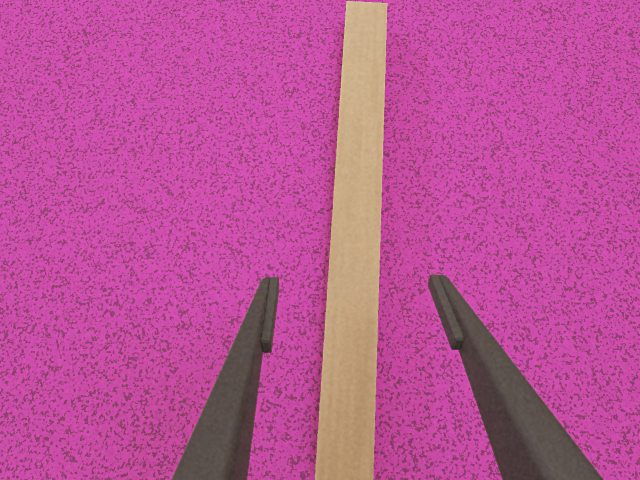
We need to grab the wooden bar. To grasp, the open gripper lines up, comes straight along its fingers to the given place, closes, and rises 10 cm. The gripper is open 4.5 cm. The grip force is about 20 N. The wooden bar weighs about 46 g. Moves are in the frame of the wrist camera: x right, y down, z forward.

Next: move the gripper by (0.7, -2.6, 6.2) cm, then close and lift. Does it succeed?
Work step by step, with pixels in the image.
Open fingertips: (308, 210) and (403, 209)
Their height above the table: 1.0 cm
Way in: clear.
The fingers overlap it by 1.1 cm from their tips.
Width at the pads: 2.2 cm
Once gripped, the pads press on it about 5° from head-on.
Weight: about 46 g
Center of mass: (355, 205)
The pads can hold that.
Answer: Yes.
